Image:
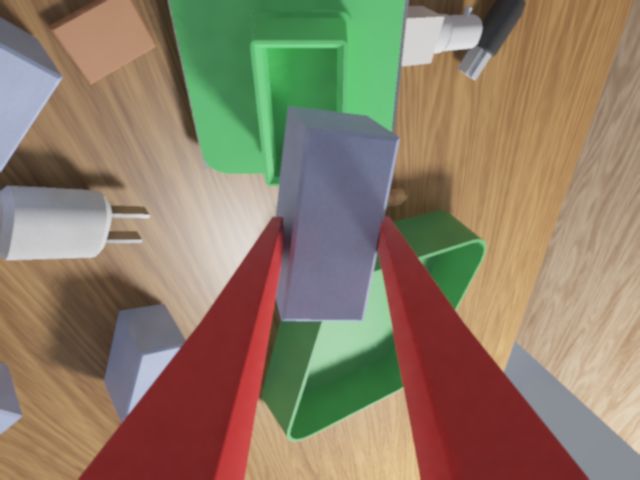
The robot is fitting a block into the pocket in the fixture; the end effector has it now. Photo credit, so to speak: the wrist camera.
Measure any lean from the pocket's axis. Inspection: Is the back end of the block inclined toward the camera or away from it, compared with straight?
The back end is inclined 23° toward the camera.

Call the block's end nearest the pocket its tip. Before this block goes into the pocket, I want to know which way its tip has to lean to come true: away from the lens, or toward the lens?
Toward the lens

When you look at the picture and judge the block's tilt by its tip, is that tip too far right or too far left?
The tip is too far left.

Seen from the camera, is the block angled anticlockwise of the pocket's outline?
No

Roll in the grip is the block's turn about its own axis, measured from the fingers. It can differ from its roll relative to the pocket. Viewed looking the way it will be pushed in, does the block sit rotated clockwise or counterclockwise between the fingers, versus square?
clockwise

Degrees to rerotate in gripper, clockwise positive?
-9°

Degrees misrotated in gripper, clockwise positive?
+9°

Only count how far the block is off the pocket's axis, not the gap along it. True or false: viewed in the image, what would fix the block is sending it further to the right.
False

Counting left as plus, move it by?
5.3 mm

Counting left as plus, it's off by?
-5.3 mm
